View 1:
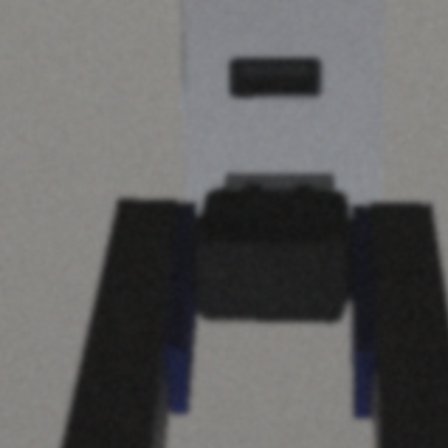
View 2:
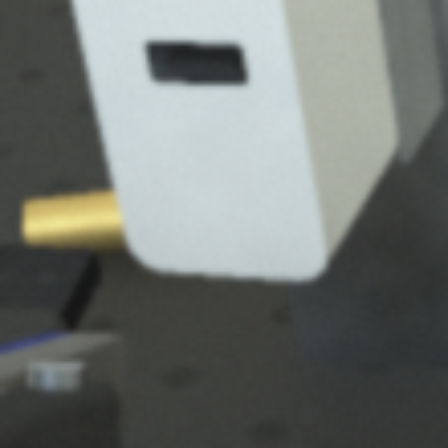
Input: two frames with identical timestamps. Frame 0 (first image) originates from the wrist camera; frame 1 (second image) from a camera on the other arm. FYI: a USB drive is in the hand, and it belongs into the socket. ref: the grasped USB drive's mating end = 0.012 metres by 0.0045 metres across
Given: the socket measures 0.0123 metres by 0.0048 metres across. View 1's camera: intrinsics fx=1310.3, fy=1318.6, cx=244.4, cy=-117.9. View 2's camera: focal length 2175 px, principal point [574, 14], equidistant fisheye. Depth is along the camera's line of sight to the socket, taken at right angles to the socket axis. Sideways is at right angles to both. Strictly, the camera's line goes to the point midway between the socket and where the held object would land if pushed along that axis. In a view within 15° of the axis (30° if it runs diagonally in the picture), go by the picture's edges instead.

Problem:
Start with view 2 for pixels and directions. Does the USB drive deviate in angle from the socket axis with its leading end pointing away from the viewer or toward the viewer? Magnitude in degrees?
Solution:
2° toward

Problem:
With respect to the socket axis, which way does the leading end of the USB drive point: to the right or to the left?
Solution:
left
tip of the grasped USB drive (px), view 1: [280, 192]
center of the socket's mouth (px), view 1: [275, 77]
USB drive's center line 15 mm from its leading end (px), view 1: [275, 234]
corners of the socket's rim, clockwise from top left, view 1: [231, 61], [318, 61], [317, 94], [232, 94]
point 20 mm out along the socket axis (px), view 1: [279, 124]
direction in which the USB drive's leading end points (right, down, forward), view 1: [0.06, -0.04, 1.00]
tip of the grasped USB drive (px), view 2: [49, 259]
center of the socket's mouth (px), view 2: [196, 63]
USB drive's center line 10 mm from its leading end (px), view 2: [16, 320]
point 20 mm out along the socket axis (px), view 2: [131, 143]
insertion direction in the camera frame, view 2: [0.24, -0.45, 0.86]
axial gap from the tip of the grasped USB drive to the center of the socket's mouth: 44.1 mm
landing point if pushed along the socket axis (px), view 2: [202, 67]
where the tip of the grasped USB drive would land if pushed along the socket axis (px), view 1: [270, 73]

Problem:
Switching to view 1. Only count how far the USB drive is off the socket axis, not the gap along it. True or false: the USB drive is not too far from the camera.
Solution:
True

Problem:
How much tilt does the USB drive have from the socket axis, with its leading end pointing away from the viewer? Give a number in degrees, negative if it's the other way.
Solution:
7
